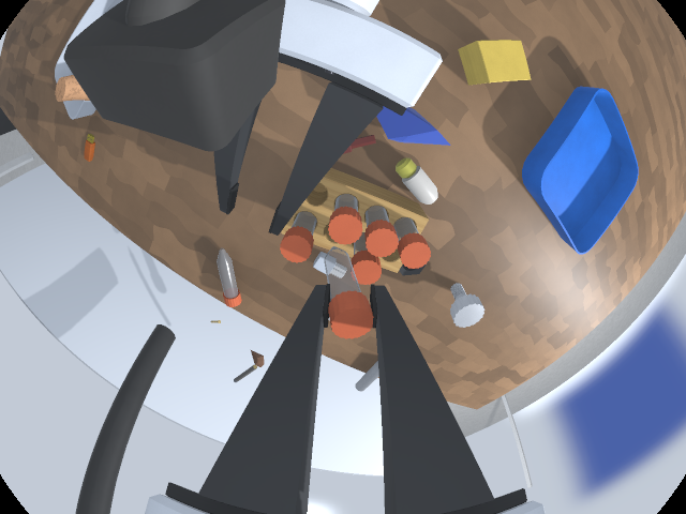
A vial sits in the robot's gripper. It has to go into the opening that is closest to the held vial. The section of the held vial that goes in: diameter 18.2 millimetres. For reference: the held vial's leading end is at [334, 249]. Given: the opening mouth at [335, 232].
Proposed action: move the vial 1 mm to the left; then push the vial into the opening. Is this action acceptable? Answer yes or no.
No. Swing the vial's rear end 10° to the left and 3° further from the camera, pivoting on its leading end. Then make that move, and guide it straight in.
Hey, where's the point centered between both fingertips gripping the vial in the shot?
[350, 291]
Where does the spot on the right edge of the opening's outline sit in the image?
[346, 234]
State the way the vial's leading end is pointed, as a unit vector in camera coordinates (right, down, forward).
[-0.15, -0.51, 0.85]
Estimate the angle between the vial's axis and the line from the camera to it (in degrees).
30
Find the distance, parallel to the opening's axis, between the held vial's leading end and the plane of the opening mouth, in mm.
27 mm
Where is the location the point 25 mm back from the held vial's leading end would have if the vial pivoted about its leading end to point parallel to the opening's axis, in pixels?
[332, 267]
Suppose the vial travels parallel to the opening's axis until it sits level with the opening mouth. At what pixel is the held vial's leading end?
[336, 232]
